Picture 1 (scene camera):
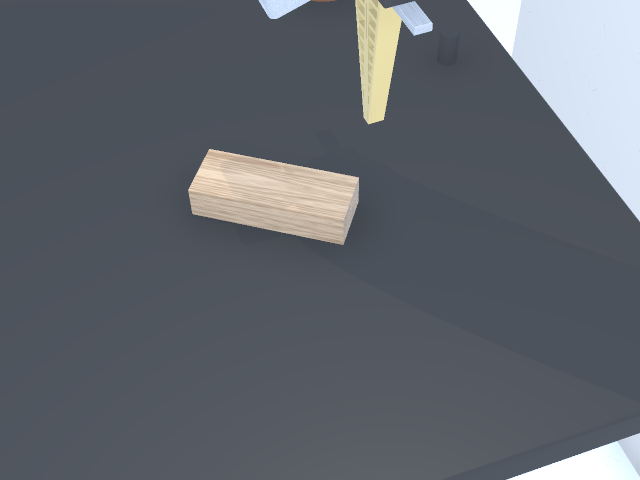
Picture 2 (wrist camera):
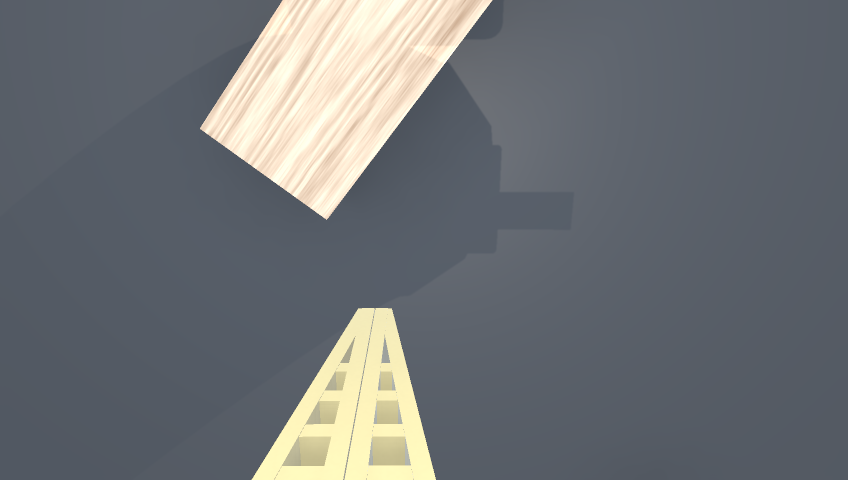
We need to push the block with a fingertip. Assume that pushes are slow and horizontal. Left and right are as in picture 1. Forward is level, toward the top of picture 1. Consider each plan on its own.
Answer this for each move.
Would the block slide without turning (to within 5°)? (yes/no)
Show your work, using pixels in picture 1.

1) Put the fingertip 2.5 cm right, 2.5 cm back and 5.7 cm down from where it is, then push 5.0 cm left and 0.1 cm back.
Center of mass: (274, 195)
Path: (406, 198) to (339, 200)
The line of the push goes through the center of mass.
That leaves almost no lever to turn it.
Answer: yes

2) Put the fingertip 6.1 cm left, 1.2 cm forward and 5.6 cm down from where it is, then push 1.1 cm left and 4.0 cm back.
Center of mass: (274, 195)
Path: (291, 163) to (275, 201)
The line of the push goes through the center of mass.
That leaves almost no lever to turn it.
Answer: yes
